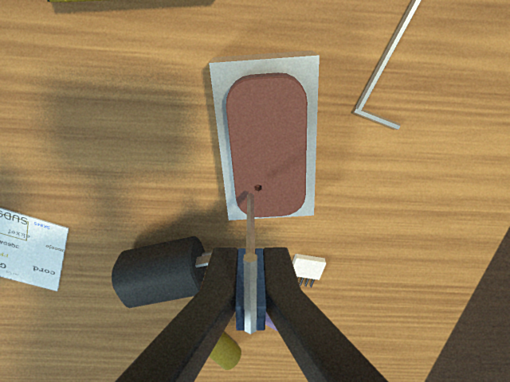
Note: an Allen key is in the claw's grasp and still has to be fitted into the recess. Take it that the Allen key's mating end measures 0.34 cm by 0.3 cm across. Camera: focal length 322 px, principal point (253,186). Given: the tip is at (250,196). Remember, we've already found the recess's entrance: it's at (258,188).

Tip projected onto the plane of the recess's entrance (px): (250,187)
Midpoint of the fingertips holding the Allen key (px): (250,258)
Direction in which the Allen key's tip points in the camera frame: [-0.01, -0.49, 0.87]
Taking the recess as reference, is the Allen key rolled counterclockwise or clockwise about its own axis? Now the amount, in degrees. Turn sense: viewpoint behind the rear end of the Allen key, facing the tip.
Can't tell exactly from this view: somewhere between 29° clockwise and 7° counterclockwise. I'd look again from closer, or from another side.
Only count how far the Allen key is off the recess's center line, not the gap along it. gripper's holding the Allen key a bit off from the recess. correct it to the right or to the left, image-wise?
to the right
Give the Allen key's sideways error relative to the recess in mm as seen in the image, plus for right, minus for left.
-3 mm
